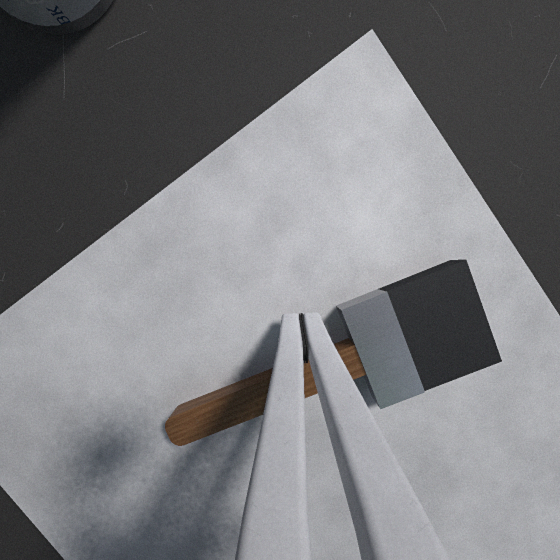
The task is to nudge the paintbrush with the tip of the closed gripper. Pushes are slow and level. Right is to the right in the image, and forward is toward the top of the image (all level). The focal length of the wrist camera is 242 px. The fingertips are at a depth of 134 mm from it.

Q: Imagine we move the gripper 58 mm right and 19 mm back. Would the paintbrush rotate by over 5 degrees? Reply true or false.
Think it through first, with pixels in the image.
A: The push goes from (300, 320) to (404, 354).
In the image, it goes mostly right.
The center of mass is at (360, 354).
The push's line passes above the center of mass.
Pushing right, above the center of mass, turns it clockwise.
Answer: true
